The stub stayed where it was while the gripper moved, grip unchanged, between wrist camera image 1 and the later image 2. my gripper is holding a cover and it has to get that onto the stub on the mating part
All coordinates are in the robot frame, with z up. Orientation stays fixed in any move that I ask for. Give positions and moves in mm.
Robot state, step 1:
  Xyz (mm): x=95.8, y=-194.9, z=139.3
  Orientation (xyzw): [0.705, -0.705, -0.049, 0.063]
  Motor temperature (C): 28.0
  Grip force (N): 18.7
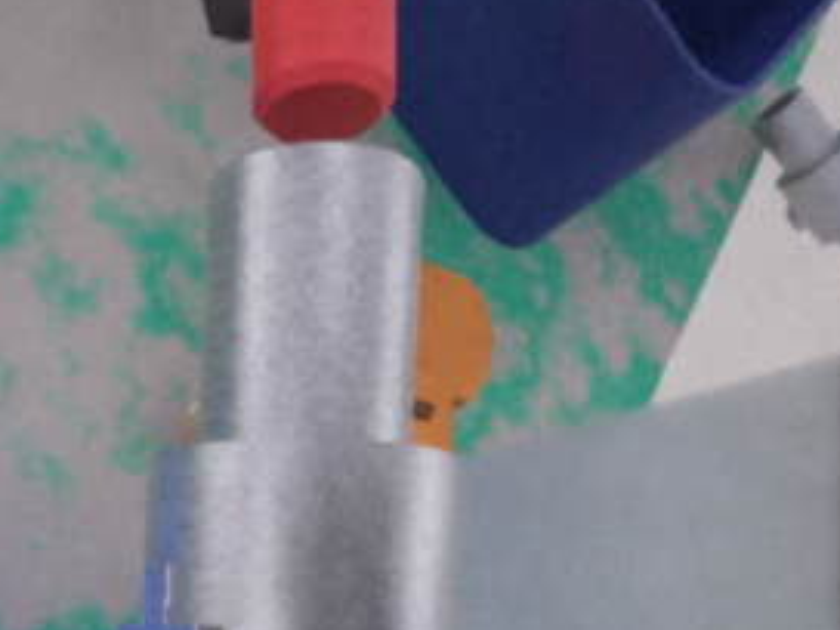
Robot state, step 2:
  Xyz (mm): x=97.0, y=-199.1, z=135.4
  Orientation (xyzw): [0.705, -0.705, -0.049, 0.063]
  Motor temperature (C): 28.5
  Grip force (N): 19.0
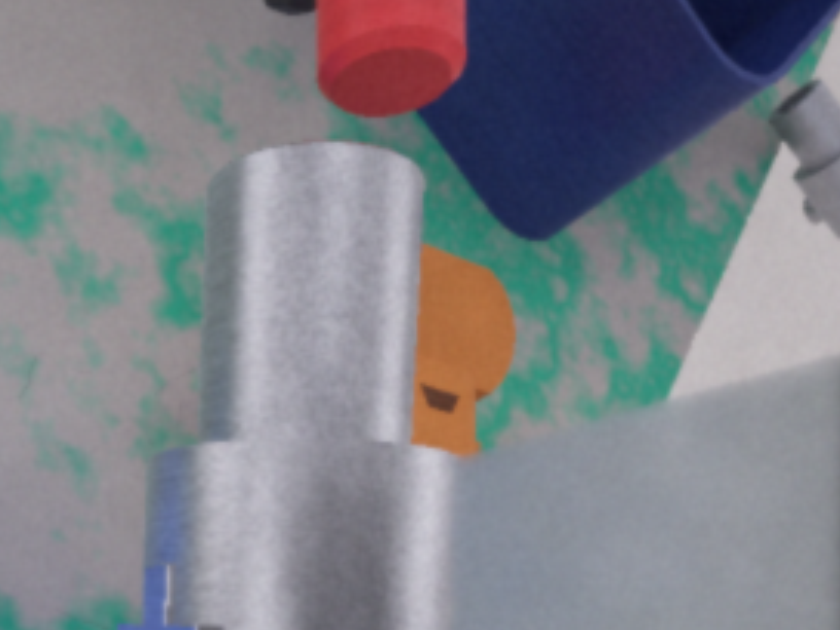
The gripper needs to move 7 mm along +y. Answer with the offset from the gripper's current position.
x=0.0, y=7.0, z=0.0
